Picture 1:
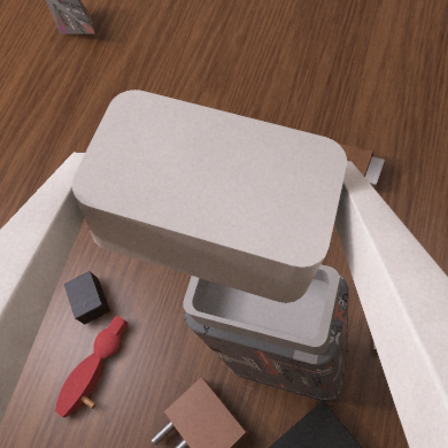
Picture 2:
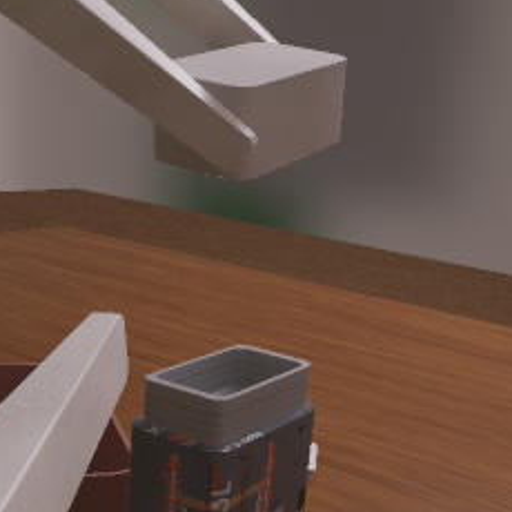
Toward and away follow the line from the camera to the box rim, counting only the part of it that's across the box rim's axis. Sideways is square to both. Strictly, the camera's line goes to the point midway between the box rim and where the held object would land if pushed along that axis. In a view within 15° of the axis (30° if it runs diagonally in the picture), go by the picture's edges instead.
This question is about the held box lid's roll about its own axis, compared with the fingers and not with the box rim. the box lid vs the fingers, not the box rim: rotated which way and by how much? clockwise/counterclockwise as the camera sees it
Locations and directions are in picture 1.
clockwise, 15°
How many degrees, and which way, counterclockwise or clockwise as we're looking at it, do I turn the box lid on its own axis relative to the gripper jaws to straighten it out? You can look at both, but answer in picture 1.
15 degrees counterclockwise
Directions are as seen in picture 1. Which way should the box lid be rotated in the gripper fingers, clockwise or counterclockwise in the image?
Counterclockwise
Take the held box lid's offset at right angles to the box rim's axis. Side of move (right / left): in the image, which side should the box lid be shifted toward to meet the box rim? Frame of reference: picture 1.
Right
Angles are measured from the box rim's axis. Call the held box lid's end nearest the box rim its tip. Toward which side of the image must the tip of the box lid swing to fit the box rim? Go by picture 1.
Right
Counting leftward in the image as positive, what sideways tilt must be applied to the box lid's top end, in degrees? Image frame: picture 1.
12°
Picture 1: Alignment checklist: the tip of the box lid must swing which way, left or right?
right
